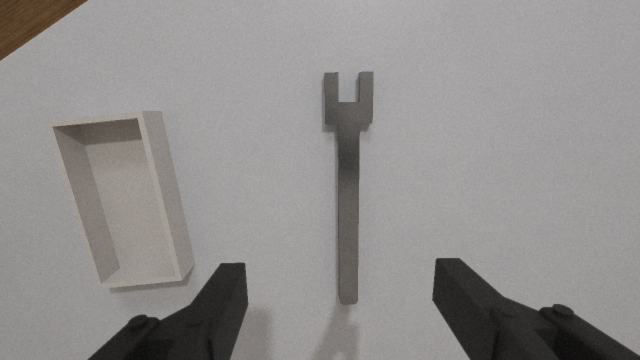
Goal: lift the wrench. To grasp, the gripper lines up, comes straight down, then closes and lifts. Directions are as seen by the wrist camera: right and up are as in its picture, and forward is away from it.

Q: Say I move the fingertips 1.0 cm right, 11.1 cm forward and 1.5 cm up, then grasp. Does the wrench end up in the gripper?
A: Yes

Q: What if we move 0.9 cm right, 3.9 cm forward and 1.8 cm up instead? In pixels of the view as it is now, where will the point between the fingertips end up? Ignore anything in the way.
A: (352, 222)

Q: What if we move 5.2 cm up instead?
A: (341, 149)

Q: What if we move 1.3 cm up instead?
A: (341, 249)
